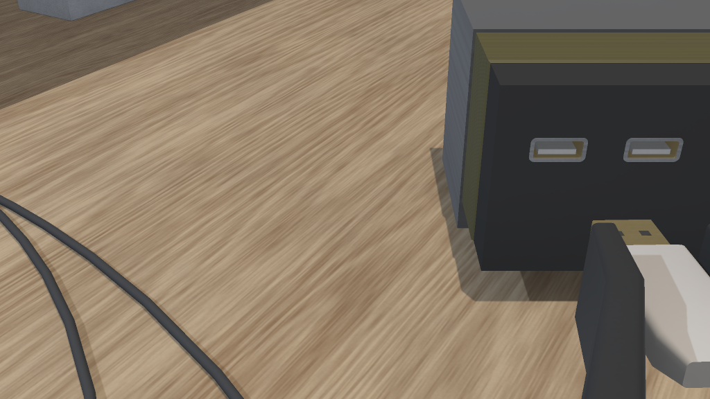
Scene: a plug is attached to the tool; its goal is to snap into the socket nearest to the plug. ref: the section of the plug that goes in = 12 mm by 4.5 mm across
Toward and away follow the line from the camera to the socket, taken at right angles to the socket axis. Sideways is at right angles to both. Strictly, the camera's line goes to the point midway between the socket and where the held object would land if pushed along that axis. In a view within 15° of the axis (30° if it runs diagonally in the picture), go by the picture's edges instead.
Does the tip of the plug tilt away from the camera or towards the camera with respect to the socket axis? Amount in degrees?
Away, 2°

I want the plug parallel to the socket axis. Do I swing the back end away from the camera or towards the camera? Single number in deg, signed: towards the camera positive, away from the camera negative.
-2

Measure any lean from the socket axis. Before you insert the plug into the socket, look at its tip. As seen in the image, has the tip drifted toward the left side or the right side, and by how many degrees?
The left side, 3 degrees

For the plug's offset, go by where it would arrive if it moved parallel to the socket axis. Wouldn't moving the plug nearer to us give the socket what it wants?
No

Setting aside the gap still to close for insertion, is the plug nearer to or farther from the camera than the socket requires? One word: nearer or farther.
nearer

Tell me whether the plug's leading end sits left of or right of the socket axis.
Right

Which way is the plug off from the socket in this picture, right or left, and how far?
Right, 3.6 mm

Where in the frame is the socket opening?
(558, 149)

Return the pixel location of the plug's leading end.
(619, 228)

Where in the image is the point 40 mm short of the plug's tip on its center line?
(707, 355)

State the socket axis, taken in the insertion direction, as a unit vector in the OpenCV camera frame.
[0.00, -0.51, 0.86]

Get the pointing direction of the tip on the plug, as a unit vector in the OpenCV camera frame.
[-0.03, -0.46, 0.89]

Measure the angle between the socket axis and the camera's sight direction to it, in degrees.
30°

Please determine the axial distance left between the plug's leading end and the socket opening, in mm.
41.7 mm

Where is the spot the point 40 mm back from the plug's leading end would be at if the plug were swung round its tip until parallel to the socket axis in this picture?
(696, 366)

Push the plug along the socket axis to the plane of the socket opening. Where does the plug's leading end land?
(569, 139)

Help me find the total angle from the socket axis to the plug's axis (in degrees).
4°
